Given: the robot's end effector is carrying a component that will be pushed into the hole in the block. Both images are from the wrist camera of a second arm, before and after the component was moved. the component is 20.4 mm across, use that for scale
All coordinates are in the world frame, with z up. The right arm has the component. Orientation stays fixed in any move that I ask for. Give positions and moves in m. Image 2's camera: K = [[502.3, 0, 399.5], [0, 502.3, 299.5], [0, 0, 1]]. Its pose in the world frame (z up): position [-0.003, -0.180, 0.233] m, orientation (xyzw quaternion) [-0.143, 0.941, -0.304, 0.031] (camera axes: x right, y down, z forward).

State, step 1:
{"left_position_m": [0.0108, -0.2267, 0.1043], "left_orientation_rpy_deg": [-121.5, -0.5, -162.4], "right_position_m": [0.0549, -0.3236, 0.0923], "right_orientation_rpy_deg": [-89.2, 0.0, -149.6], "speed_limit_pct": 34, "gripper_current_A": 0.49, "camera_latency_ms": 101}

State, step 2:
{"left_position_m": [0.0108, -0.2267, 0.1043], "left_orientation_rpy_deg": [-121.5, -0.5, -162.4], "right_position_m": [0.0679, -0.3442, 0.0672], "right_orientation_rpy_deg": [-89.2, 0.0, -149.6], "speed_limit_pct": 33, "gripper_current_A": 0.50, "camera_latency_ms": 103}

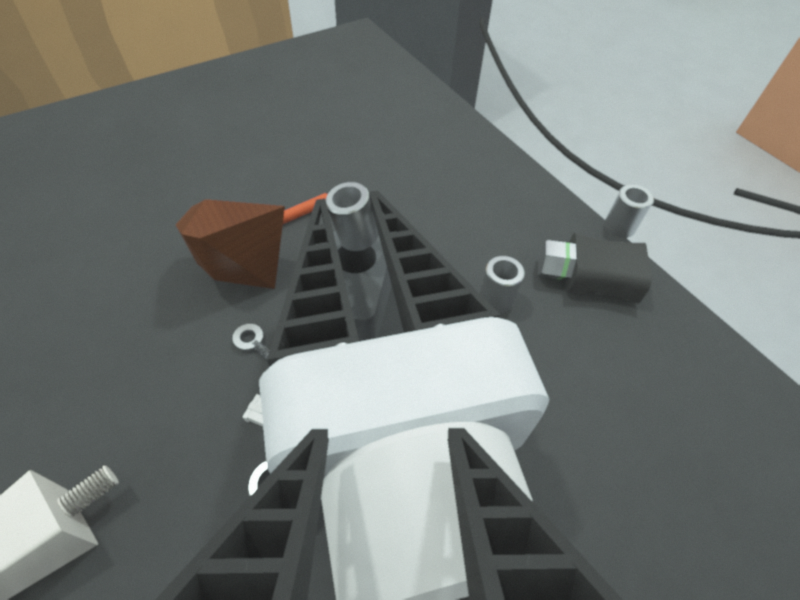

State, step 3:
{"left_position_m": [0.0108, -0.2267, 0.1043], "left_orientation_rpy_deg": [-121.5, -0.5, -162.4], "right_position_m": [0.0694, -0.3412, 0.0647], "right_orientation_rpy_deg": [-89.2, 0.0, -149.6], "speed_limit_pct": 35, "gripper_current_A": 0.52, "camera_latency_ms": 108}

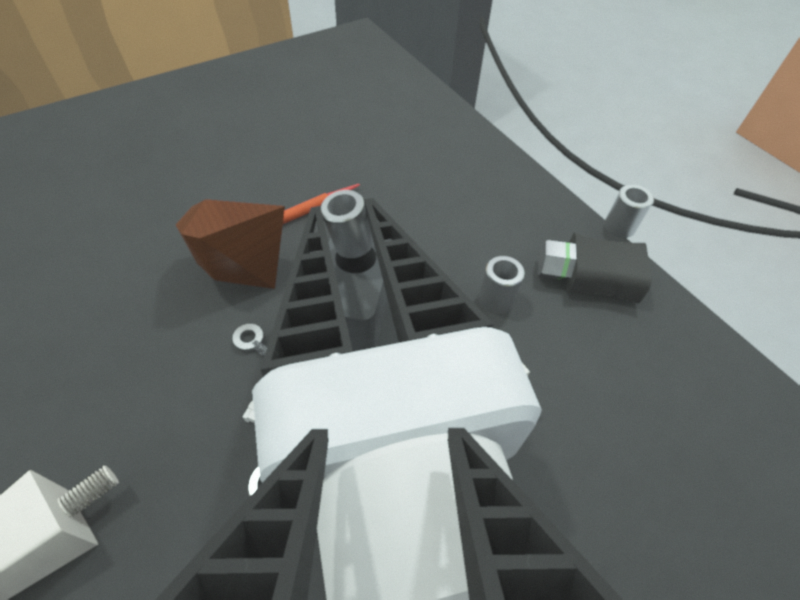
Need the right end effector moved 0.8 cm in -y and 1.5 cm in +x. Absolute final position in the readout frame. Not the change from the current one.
[0.0844, -0.3492, 0.0647]
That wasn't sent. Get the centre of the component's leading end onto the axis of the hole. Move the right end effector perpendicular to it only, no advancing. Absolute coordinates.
[0.0681, -0.3390, 0.0647]
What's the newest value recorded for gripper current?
0.52 A
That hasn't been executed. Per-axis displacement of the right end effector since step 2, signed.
[0.0015, 0.0030, -0.0025]
